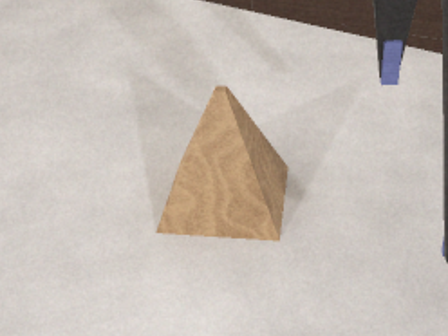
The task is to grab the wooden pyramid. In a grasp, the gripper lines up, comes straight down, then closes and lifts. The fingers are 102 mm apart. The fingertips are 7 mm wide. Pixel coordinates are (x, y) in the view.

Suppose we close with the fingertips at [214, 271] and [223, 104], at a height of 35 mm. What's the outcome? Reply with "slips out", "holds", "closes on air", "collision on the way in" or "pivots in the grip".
holds
